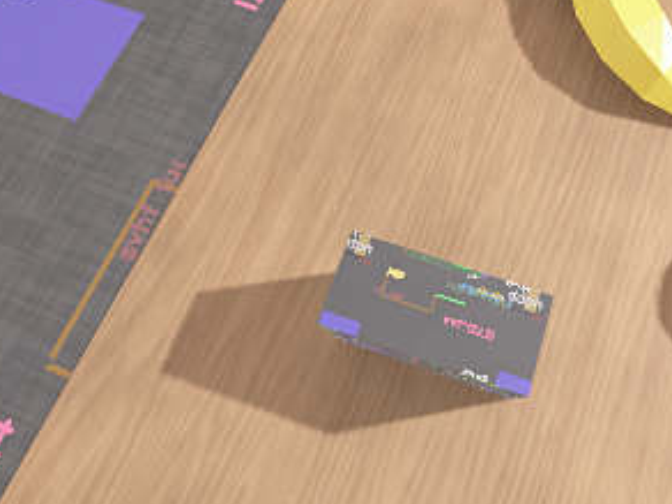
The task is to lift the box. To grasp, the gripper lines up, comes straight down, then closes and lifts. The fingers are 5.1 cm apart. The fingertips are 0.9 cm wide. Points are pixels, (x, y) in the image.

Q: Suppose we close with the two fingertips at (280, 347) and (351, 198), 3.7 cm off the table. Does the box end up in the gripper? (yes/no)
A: no
